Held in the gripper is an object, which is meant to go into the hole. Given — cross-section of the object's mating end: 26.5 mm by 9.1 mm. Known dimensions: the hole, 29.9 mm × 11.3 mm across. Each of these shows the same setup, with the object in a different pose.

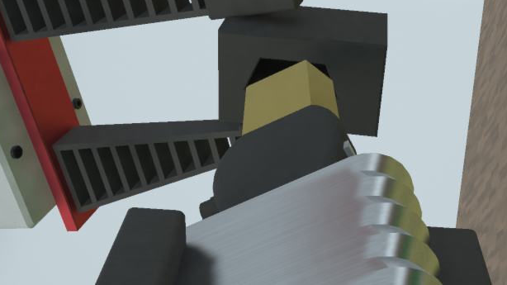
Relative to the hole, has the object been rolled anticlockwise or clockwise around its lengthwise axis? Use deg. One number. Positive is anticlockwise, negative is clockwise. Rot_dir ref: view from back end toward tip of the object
29
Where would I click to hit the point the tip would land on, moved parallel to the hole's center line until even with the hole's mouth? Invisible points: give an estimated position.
[292, 57]
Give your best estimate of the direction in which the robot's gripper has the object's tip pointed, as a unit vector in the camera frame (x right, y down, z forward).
[-0.04, -0.42, 0.91]

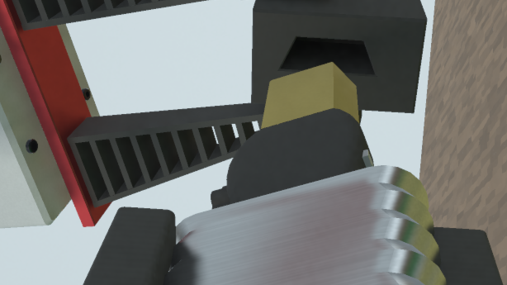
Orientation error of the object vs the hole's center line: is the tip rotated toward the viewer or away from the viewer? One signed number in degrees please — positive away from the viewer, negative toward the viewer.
0
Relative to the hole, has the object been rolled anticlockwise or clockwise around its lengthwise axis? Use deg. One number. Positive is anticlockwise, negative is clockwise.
22
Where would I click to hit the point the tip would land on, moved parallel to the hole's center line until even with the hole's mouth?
[308, 56]
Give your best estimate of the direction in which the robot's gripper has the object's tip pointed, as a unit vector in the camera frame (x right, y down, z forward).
[0.04, -0.42, 0.91]

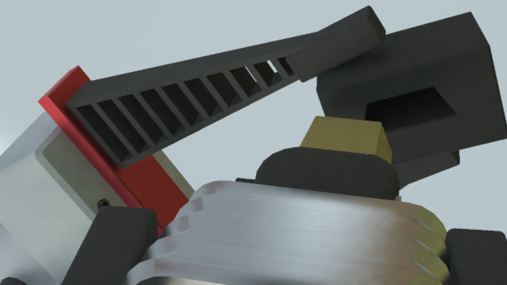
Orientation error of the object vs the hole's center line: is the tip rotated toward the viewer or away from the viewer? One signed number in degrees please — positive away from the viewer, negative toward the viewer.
14
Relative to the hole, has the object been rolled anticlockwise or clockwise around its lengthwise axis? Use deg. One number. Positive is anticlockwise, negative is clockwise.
-19
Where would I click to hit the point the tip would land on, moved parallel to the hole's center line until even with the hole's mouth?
[346, 112]
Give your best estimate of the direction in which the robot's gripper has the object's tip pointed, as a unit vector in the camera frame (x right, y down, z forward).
[0.18, -0.21, 0.96]

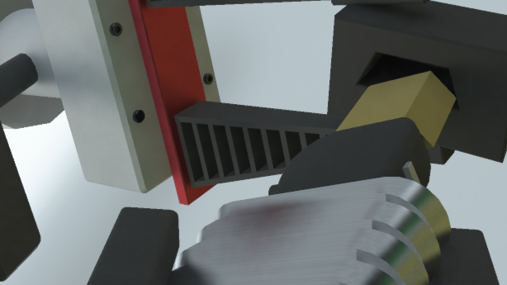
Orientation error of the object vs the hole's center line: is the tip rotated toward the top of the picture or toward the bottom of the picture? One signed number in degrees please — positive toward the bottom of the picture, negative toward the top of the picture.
-2
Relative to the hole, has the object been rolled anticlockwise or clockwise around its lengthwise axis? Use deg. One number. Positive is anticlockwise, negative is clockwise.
28
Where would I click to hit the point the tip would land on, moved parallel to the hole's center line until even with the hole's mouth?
[409, 87]
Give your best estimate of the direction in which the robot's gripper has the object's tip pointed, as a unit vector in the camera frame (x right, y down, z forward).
[0.40, -0.39, 0.83]

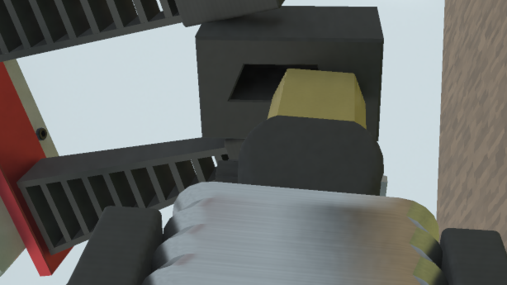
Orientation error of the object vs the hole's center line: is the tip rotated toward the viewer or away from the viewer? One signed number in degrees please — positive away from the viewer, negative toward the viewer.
-2
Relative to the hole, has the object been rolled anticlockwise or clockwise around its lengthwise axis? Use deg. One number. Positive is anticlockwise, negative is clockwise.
-3
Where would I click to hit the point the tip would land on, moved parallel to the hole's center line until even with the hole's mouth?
[320, 83]
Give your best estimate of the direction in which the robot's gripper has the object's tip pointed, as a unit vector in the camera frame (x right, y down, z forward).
[0.08, -0.42, 0.90]

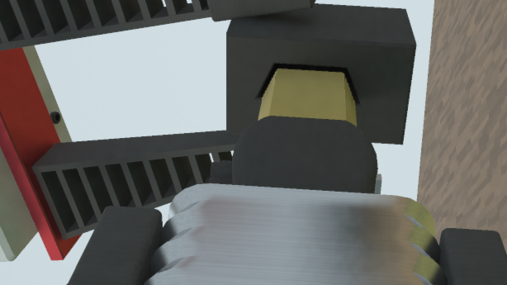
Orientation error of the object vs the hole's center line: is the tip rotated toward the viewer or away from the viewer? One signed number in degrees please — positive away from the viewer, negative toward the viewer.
0
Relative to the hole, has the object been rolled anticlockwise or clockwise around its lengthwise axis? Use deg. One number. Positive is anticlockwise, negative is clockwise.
0
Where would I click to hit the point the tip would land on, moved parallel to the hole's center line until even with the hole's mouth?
[309, 83]
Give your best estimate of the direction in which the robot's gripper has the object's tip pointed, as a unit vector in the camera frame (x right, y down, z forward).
[0.04, -0.42, 0.91]
